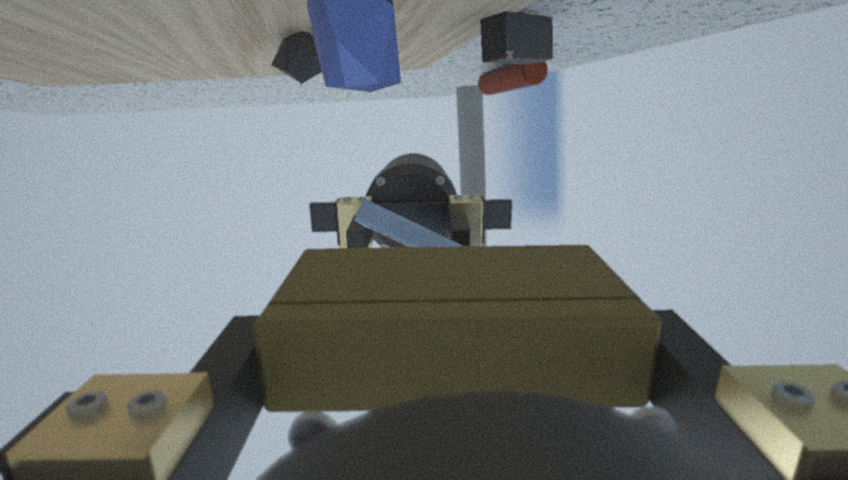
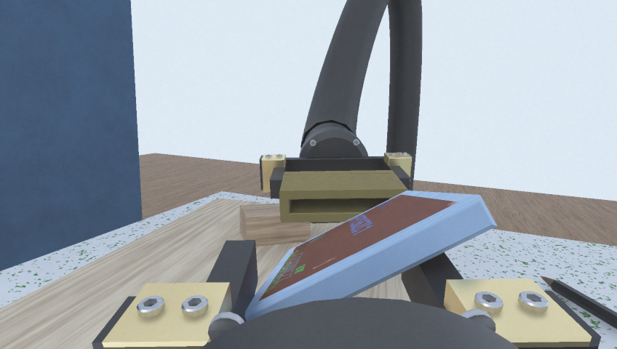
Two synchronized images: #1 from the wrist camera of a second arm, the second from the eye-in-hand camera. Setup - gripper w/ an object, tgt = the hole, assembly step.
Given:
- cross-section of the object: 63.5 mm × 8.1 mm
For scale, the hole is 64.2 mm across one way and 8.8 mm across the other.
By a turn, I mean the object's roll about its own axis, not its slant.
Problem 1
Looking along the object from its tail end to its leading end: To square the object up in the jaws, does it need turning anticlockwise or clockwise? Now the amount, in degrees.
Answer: Clockwise, 26.3°
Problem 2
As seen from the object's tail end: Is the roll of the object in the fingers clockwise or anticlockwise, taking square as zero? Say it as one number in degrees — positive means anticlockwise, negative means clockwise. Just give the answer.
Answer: 26.3
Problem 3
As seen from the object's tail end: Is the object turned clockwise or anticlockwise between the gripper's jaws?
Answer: Anticlockwise
